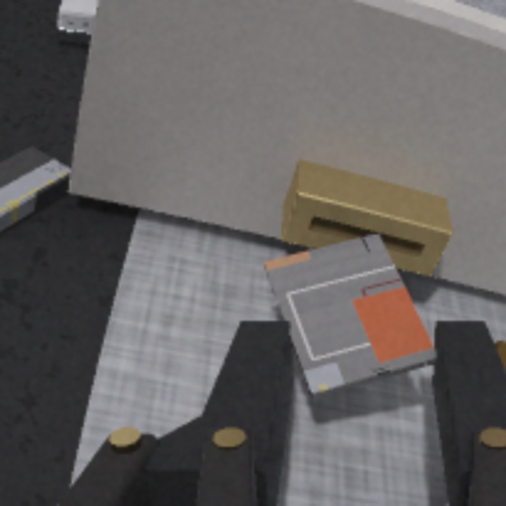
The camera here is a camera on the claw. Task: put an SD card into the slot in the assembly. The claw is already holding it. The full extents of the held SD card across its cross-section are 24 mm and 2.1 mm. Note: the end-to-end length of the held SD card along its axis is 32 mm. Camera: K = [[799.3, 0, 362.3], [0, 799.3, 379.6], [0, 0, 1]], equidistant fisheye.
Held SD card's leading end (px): (321, 250)
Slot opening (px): (367, 236)
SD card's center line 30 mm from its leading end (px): (372, 369)
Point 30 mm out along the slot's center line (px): (375, 331)
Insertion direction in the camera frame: [-0.04, -0.73, 0.68]
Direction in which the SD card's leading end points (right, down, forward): [-0.33, -0.80, 0.50]
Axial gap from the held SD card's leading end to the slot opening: 12 mm
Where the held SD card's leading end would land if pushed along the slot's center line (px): (321, 216)
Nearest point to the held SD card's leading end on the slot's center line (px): (370, 271)
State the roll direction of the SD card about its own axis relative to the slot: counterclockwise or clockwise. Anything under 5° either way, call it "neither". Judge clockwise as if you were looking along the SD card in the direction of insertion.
Counterclockwise
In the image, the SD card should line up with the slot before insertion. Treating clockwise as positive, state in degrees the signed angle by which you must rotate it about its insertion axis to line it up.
+20°
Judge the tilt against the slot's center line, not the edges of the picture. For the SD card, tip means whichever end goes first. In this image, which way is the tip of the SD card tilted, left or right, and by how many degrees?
Left, 17 degrees
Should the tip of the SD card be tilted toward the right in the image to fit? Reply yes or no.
yes
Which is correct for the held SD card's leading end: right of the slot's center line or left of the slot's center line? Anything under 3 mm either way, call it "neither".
Left
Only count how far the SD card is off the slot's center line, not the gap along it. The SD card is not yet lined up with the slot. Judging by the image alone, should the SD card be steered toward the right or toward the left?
Toward the right
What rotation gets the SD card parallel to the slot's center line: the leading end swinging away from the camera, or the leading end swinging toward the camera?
Away
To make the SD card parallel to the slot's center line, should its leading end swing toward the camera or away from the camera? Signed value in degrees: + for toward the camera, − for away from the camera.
-12
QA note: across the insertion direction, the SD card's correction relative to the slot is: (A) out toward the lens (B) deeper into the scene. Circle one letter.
B
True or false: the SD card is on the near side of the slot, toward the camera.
True
